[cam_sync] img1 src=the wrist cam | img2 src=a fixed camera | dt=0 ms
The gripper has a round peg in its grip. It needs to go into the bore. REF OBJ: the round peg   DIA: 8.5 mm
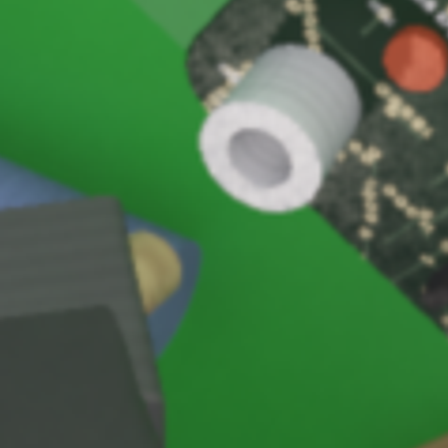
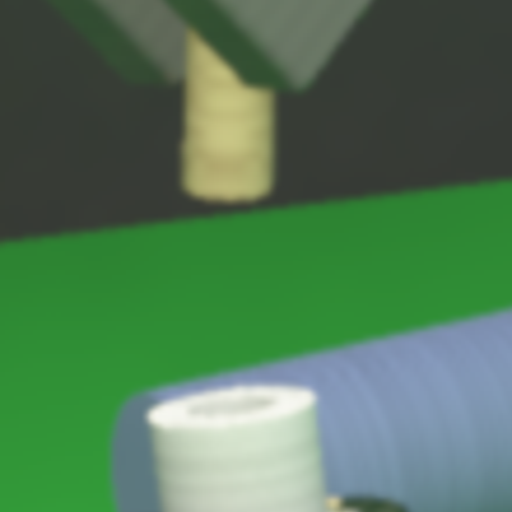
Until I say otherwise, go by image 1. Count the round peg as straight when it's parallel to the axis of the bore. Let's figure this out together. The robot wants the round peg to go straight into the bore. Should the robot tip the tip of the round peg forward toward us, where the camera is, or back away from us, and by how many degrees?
Forward toward us, 10 degrees.

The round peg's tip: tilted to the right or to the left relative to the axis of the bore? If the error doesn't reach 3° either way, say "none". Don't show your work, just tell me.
right

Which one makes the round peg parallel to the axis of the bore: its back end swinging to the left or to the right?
right

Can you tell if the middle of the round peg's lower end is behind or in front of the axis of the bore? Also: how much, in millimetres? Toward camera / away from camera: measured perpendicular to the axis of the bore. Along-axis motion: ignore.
3 mm behind
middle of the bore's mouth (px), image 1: (259, 158)
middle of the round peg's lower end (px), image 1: (149, 265)
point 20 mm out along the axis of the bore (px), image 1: (182, 258)
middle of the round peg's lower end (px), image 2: (227, 186)
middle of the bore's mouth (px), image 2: (231, 406)
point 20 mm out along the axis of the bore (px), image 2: (206, 207)
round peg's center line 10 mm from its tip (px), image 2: (229, 87)
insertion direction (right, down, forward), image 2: [0.12, 0.96, 0.26]
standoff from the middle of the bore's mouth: 21 mm
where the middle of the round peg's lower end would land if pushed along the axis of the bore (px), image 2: (253, 398)
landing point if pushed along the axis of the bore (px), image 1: (234, 158)

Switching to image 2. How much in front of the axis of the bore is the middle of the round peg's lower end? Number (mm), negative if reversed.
-3

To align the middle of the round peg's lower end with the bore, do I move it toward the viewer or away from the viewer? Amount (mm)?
3 mm toward
